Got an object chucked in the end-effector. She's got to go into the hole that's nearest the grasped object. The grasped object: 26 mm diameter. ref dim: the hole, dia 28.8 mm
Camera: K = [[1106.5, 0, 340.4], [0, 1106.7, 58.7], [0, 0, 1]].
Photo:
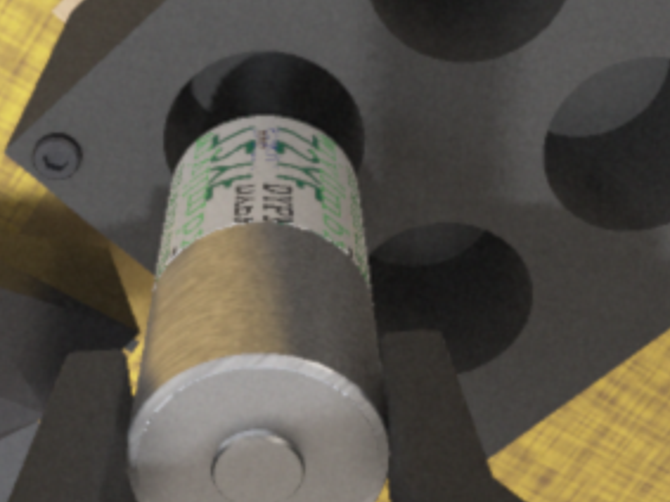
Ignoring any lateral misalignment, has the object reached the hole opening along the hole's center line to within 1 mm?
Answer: no
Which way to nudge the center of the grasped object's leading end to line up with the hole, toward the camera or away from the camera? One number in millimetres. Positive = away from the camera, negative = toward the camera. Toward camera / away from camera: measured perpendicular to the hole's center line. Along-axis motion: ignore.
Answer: -4.9
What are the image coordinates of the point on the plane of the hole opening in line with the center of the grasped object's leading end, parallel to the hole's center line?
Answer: (265, 173)
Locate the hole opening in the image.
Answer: (264, 143)
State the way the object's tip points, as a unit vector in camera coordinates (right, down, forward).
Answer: [-0.05, -0.40, 0.91]
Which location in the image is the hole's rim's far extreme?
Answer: (262, 229)
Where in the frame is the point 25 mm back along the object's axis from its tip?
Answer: (262, 308)
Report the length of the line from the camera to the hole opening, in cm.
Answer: 15.9 cm
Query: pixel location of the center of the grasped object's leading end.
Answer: (265, 198)
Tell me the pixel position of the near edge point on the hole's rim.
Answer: (267, 50)
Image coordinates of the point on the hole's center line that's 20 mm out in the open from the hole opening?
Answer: (262, 217)
